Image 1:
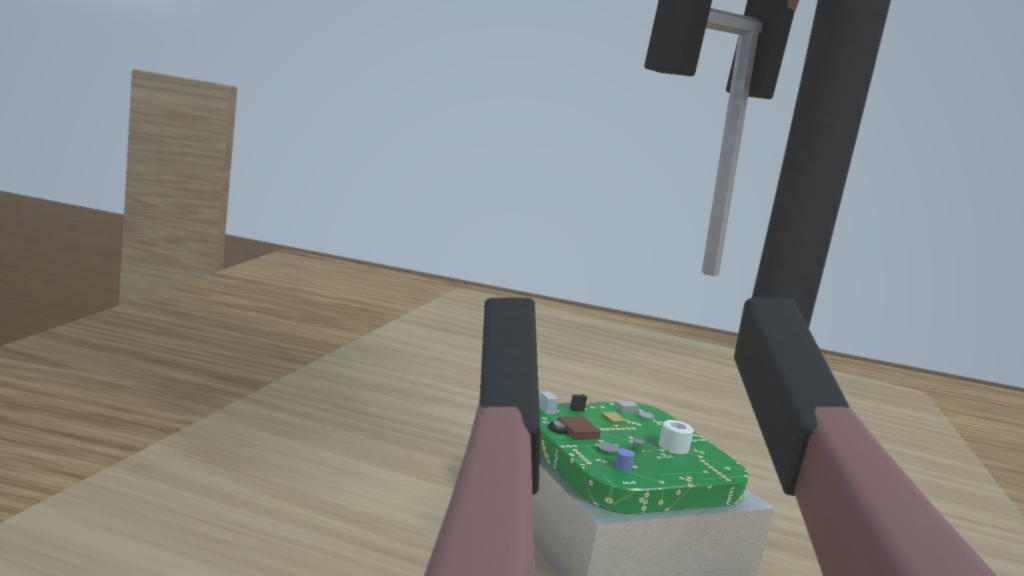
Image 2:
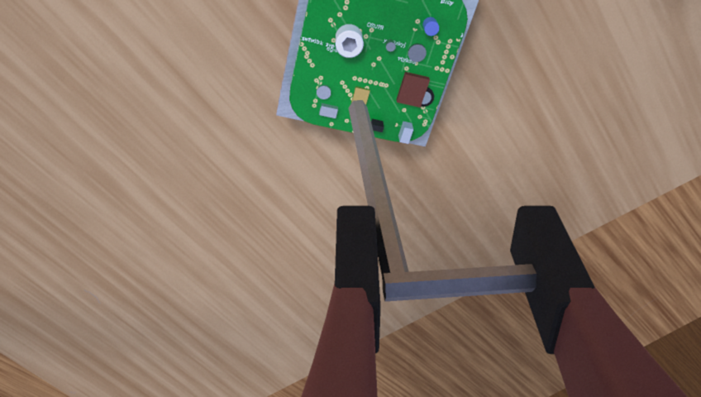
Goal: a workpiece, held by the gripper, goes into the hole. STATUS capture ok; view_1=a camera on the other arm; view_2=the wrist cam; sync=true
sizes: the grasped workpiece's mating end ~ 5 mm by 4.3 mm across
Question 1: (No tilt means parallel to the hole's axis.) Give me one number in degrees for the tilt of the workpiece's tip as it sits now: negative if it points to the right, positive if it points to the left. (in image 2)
+3.6°
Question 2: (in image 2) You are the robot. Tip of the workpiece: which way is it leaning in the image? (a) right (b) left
b
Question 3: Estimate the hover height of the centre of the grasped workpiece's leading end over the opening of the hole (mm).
47 mm
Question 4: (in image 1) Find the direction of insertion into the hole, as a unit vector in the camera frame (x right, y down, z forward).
[-0.16, 0.96, 0.22]
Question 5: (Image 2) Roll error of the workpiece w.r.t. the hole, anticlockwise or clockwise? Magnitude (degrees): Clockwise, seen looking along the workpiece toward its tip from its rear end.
Anticlockwise, 14.1°
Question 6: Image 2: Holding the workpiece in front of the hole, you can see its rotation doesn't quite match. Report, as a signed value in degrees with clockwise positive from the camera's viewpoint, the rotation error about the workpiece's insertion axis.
-14.1 degrees
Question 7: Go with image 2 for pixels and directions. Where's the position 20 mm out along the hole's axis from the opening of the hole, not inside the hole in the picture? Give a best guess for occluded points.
(351,67)
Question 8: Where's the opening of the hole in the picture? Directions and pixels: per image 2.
(349,44)
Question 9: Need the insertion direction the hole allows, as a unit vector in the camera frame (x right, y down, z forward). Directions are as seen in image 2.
[-0.03, -0.56, 0.83]
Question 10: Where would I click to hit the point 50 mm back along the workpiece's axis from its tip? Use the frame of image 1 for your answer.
(738,95)
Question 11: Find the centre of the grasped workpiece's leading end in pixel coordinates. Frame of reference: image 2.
(357,107)
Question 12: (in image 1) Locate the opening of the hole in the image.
(678,425)
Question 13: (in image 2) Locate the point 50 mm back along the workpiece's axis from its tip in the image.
(383,222)
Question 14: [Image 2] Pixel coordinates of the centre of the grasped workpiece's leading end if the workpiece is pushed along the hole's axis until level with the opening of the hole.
(352,44)
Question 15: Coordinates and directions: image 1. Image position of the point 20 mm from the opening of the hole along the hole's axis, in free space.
(692,363)
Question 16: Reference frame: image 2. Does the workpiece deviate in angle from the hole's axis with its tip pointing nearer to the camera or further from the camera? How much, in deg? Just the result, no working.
Nearer, 1.7°
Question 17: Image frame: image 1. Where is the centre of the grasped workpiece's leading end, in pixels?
(710,274)
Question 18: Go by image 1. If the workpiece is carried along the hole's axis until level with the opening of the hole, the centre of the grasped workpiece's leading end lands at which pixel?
(676,426)
